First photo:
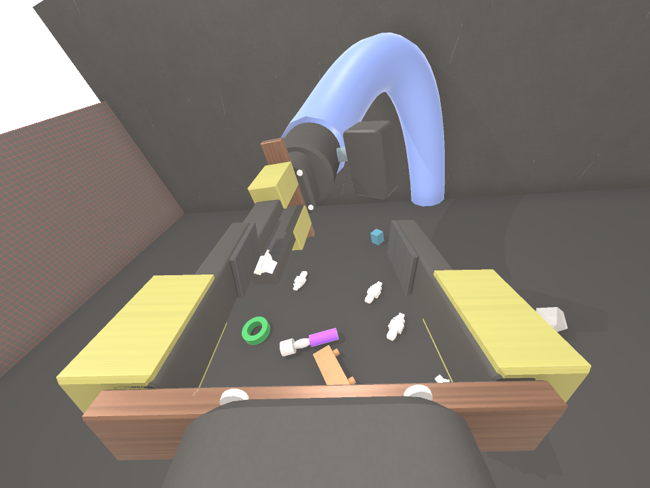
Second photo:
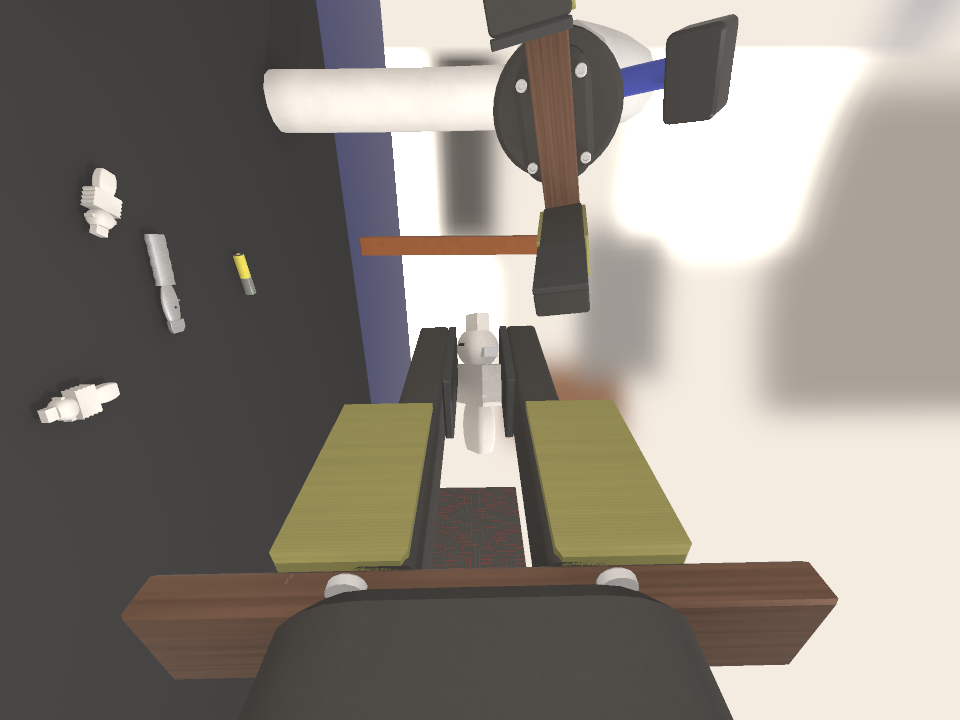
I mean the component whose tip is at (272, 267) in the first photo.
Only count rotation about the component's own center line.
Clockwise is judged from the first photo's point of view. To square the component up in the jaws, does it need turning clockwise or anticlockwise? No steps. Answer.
Clockwise
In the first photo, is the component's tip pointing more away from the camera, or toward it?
Toward
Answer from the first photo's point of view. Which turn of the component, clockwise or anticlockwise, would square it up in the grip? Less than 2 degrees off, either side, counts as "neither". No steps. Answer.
Clockwise
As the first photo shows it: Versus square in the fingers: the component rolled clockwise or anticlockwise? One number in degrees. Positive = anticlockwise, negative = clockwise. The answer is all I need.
31
